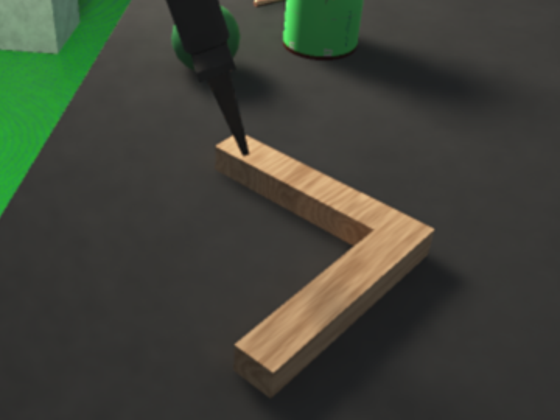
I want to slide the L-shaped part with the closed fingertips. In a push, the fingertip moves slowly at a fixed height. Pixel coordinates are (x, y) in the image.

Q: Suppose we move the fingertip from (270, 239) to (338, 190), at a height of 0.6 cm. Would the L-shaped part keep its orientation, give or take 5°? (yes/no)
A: no
